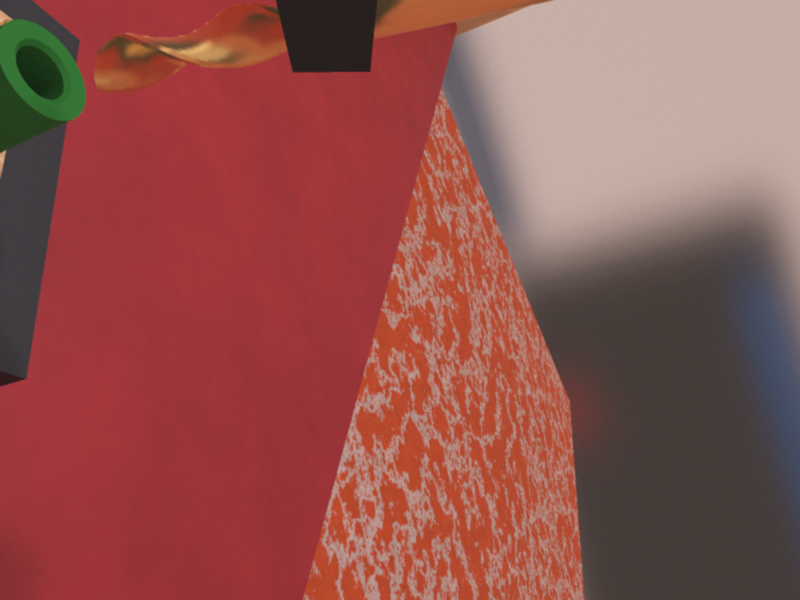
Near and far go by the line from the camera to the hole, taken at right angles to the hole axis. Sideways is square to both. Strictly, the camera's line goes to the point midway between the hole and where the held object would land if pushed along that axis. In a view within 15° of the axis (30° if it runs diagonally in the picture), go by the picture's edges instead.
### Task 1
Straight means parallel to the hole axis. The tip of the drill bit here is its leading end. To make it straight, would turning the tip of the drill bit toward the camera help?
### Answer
Yes
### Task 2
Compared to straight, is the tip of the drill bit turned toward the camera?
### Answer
No
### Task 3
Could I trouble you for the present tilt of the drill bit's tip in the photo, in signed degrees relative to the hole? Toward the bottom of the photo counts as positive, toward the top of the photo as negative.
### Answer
-9°
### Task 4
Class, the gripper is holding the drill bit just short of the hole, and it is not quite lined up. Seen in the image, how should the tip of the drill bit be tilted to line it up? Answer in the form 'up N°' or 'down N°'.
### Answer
down 9°
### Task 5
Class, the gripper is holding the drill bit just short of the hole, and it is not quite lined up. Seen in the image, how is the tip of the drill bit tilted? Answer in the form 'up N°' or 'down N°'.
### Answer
up 9°
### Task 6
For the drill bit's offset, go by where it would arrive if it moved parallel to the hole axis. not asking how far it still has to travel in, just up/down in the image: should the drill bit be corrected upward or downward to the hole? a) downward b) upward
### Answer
b
